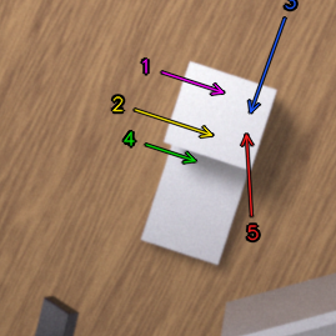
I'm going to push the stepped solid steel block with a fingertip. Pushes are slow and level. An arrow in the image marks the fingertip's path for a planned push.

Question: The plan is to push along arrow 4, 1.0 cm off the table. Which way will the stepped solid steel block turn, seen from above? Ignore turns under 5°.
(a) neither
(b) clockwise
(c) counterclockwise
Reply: c
